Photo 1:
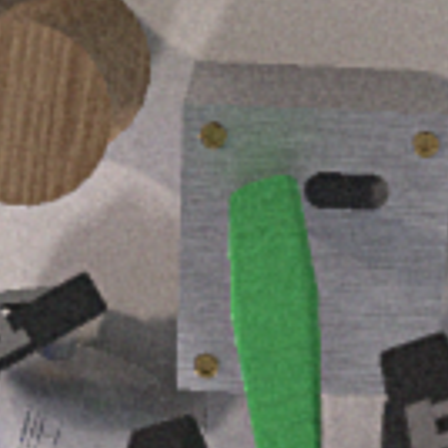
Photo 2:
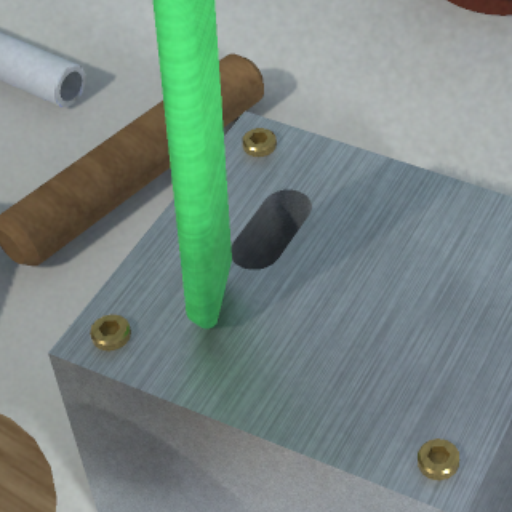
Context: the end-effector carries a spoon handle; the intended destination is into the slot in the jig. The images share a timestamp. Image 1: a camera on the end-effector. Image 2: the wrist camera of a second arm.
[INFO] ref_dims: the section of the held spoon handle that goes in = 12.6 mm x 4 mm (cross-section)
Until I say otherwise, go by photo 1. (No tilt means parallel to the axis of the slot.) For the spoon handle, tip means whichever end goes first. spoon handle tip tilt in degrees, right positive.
-2

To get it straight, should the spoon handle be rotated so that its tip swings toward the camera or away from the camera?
Away from the camera

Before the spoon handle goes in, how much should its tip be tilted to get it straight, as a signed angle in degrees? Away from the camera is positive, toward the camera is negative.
+2°

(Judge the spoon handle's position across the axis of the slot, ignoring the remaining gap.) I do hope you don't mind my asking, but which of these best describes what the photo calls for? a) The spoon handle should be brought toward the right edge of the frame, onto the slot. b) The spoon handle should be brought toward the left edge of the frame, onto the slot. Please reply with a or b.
a

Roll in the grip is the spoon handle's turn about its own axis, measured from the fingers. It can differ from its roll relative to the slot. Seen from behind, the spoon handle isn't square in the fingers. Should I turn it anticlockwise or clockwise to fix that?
anticlockwise

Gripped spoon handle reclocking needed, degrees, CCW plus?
+2°

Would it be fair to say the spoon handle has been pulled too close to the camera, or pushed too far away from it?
pulled

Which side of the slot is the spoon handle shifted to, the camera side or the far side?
The camera side, 2.8 mm.

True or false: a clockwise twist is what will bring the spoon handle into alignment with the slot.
True
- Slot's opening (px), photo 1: (346, 191)
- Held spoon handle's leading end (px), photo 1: (262, 186)
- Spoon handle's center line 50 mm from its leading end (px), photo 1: (274, 304)
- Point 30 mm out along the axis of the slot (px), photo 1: (359, 249)
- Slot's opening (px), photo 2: (271, 228)
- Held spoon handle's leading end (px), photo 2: (211, 305)
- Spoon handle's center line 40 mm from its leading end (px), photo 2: (190, 57)
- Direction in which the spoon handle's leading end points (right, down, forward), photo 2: [-0.06, 0.72, 0.69]
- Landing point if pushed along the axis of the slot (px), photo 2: (211, 306)
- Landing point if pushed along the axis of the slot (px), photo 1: (262, 185)

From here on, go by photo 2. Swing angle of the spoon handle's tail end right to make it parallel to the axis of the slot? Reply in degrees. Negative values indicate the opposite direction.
-3
